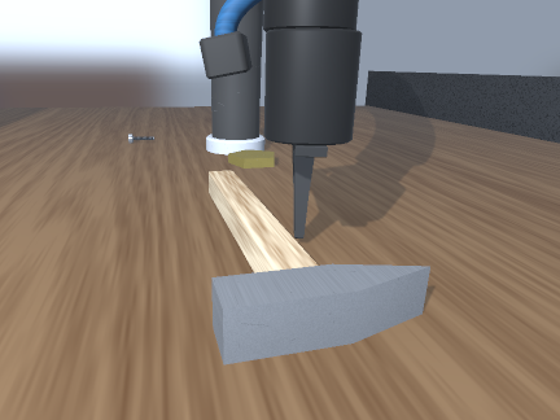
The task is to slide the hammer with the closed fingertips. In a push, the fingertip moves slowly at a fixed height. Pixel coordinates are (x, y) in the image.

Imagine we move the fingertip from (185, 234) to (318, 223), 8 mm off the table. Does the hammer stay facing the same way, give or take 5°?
No
